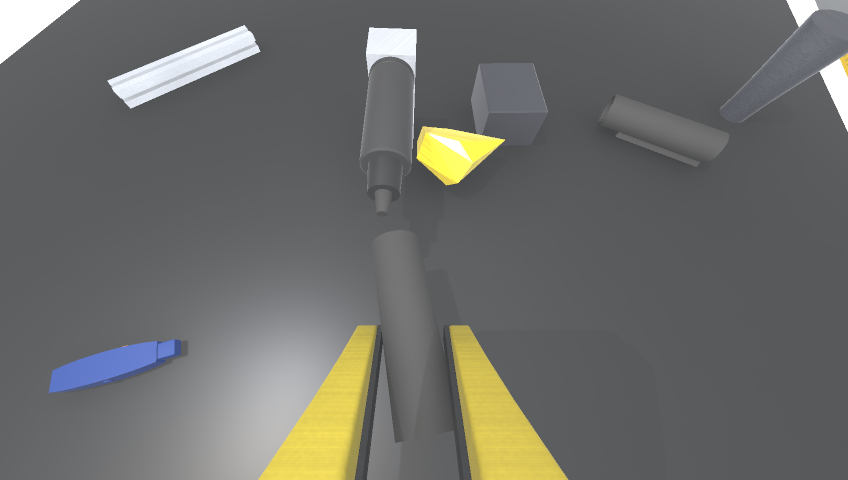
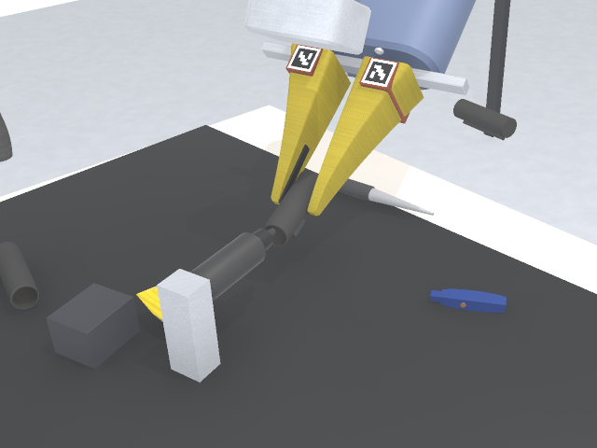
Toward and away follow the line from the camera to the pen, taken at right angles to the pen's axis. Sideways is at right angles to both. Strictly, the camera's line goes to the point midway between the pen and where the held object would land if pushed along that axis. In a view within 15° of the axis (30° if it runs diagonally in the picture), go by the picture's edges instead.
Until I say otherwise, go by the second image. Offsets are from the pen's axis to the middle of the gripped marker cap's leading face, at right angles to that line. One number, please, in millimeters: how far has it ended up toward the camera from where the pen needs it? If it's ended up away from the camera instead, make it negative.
-7.7 mm
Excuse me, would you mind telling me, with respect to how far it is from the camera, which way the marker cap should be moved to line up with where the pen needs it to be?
Nearer the camera
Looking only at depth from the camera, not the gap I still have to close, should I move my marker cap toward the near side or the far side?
Toward the near side.
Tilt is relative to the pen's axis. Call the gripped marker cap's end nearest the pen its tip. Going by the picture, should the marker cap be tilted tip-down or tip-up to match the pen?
tip-up
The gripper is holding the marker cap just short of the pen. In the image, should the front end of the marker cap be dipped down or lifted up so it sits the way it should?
up
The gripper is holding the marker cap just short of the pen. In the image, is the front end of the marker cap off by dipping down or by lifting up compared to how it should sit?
down
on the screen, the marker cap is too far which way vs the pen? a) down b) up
a
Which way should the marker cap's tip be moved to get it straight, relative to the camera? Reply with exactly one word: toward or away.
away
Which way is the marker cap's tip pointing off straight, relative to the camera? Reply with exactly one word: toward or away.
toward
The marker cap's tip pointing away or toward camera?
toward
